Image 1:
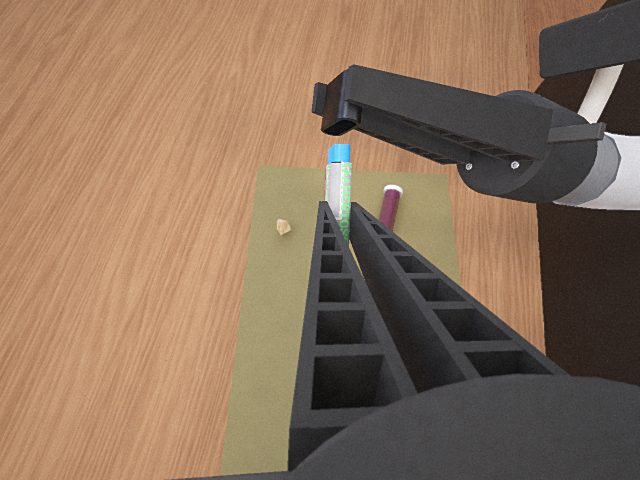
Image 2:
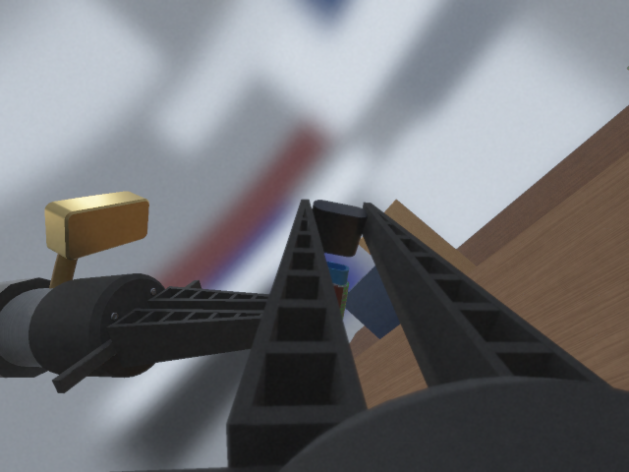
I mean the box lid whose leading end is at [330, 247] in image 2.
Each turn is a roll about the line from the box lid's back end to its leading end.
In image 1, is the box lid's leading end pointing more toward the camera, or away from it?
Toward
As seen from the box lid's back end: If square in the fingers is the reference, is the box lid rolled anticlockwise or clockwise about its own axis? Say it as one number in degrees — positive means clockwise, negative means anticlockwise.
5.4
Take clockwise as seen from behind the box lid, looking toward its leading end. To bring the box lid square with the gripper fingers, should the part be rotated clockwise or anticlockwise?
Anticlockwise
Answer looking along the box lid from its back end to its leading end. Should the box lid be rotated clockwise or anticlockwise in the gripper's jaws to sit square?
Anticlockwise
